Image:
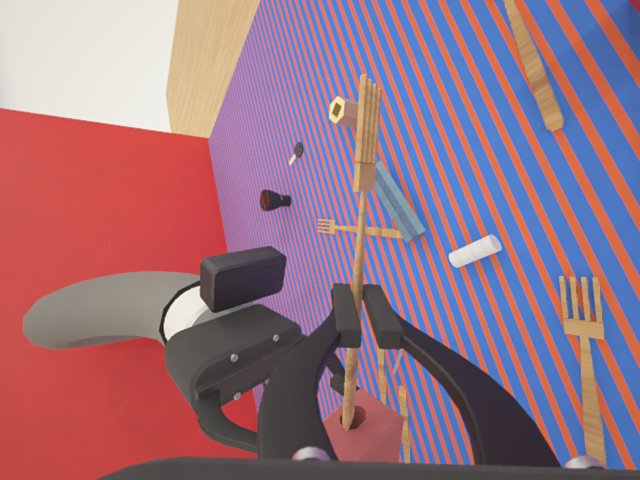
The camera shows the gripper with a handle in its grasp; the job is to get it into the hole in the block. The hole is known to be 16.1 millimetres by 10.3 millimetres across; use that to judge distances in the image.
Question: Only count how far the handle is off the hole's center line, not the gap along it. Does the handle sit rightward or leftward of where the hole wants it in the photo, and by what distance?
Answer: Leftward, 2.6 mm
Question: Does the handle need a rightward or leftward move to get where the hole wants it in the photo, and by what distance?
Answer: Rightward, 2.6 mm
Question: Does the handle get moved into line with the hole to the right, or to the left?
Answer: right
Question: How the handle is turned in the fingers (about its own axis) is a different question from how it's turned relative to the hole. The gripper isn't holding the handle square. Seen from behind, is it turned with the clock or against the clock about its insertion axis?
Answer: It's turned with the clock.
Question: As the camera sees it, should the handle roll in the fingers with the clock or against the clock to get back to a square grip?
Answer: against the clock
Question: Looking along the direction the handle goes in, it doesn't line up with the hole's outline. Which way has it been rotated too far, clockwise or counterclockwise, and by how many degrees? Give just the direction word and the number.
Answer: counterclockwise 17
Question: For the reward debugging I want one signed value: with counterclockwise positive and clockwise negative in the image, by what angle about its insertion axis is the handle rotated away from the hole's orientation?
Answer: 17°
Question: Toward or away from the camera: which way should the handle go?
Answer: Away from the camera
